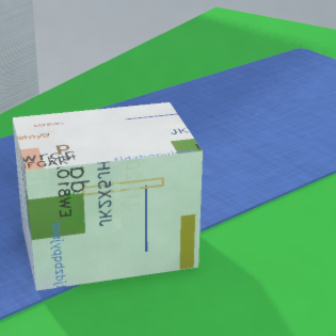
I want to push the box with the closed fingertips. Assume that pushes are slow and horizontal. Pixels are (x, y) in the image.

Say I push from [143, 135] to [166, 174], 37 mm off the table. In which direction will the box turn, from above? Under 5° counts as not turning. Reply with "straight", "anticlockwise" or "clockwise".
clockwise
